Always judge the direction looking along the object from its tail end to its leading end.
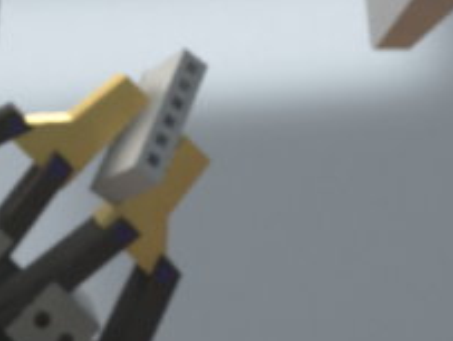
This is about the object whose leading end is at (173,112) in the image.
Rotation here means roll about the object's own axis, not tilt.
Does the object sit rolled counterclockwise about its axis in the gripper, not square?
no

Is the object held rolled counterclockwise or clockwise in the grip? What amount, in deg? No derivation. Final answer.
12° clockwise

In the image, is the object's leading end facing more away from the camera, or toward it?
toward
